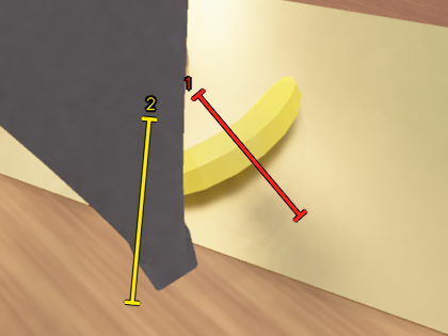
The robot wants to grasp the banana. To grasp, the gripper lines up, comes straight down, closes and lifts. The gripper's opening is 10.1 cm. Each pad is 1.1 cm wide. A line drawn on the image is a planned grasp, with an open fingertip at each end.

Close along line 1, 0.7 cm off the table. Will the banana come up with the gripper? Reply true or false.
true
